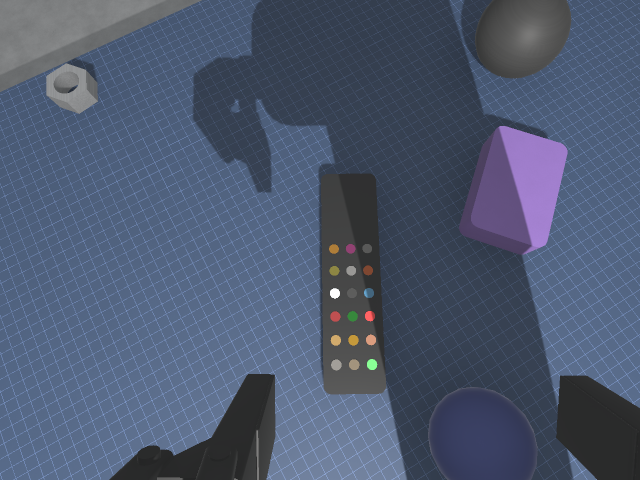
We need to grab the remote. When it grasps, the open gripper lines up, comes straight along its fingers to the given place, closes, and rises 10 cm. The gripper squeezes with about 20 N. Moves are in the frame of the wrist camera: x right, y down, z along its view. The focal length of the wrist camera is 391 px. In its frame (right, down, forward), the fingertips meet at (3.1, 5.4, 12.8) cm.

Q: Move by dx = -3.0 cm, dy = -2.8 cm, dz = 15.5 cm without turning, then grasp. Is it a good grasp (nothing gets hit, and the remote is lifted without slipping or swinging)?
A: Yes

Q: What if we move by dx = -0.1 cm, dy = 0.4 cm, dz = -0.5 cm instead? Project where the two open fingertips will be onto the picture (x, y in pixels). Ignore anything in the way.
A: (271, 425) and (566, 427)

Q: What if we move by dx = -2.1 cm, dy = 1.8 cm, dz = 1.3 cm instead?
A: (220, 441) and (476, 442)

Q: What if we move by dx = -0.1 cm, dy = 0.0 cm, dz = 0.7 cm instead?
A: (273, 396) and (540, 397)

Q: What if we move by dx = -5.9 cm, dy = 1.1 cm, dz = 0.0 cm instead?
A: (96, 439) and (377, 441)

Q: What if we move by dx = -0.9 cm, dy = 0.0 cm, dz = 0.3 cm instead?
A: (250, 400) and (524, 401)

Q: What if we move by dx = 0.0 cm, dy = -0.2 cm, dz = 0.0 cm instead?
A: (275, 400) and (557, 401)

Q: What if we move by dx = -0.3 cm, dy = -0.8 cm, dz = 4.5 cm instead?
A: (280, 344) and (489, 345)

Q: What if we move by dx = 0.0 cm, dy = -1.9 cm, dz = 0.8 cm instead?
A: (278, 339) and (542, 340)
